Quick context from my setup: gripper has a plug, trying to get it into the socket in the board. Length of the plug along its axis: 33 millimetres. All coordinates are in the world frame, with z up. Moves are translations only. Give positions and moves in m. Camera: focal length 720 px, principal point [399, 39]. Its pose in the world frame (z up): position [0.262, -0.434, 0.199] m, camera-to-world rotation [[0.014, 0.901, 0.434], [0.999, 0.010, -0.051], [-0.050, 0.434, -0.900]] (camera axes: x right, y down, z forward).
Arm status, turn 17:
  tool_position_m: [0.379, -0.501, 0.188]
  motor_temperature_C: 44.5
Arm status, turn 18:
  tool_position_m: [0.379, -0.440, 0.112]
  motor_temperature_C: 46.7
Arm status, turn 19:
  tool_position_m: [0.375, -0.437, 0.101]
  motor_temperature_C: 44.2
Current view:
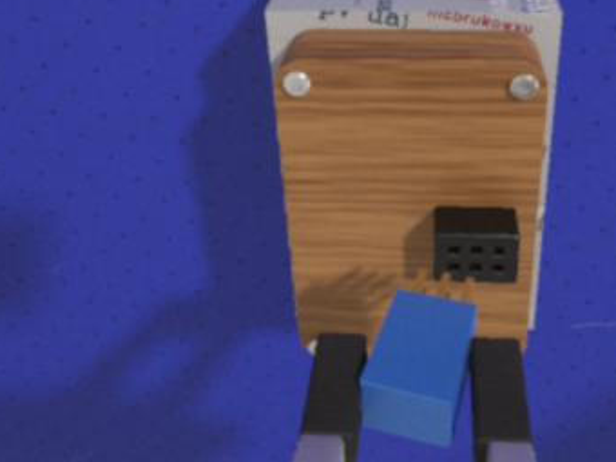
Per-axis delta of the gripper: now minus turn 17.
[-0.004, 0.064, -0.087]
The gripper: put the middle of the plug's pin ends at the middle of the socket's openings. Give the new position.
[0.379, -0.430, 0.089]
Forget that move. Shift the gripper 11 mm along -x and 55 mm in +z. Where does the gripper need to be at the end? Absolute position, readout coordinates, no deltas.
[0.364, -0.437, 0.156]
